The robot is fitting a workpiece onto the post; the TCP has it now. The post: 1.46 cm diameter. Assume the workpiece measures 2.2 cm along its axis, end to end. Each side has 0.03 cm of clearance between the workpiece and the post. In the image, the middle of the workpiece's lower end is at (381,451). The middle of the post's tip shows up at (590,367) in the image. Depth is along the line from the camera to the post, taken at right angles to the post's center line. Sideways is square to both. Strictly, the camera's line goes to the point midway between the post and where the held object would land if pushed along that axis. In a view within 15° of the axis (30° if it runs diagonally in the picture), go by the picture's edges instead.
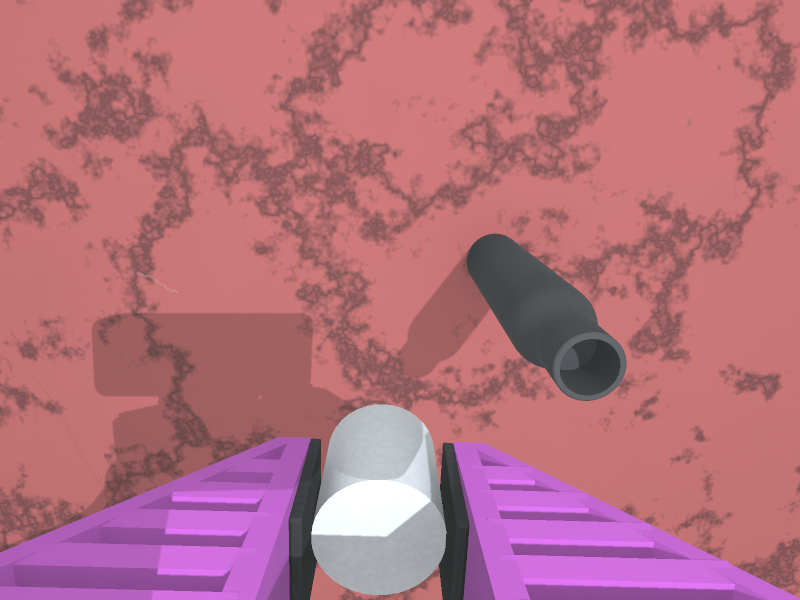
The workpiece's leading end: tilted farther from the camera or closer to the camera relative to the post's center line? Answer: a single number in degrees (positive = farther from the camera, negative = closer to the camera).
-0.1
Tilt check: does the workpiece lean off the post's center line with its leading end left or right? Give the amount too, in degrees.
0.1° left
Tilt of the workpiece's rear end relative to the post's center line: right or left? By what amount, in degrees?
0.1° right
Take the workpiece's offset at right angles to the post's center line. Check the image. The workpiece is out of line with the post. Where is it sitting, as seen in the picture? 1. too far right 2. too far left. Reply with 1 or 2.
2
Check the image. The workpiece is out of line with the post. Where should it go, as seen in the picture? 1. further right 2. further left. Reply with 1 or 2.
1
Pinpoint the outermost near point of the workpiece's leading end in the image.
(360,407)
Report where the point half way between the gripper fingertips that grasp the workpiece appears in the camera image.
(380,491)
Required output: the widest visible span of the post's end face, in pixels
76
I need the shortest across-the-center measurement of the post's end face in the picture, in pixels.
67
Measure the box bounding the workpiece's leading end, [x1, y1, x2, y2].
[328, 403, 433, 497]
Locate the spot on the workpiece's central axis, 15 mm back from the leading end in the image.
(379,506)
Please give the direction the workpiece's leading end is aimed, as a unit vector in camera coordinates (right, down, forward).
[-0.01, -0.26, 0.97]
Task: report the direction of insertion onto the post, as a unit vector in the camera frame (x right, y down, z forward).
[-0.01, -0.26, 0.97]
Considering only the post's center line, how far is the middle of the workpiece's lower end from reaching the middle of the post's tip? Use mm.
17.8 mm
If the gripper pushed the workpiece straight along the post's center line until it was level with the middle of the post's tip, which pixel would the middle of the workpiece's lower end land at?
(382,404)
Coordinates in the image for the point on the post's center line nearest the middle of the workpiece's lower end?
(626,408)
